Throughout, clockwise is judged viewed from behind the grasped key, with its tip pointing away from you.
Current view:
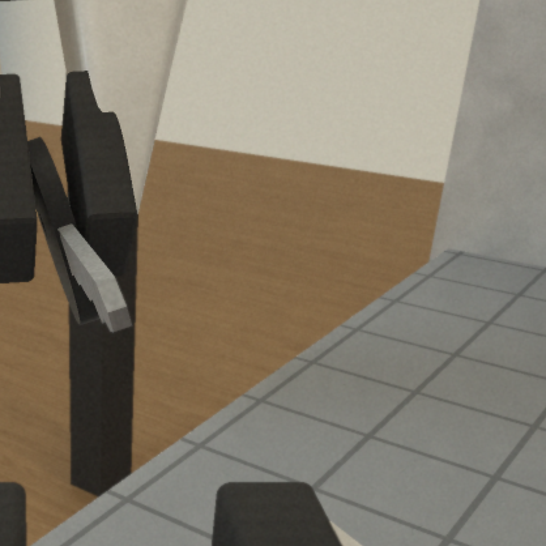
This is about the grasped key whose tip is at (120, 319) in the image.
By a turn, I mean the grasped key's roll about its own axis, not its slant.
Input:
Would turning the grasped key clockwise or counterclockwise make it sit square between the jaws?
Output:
Counterclockwise

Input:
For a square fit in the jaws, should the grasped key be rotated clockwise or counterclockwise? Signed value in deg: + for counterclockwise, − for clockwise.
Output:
15
